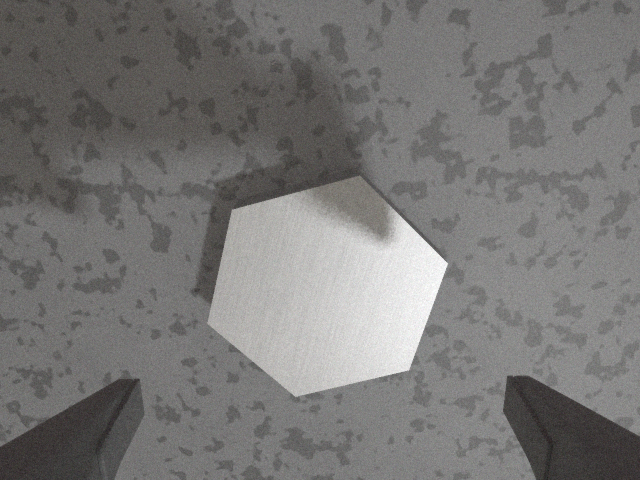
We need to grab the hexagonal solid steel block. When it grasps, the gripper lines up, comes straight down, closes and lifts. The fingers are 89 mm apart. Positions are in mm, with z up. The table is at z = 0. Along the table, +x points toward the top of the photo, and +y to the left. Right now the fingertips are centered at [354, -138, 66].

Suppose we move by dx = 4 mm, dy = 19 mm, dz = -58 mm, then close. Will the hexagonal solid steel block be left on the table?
Yes
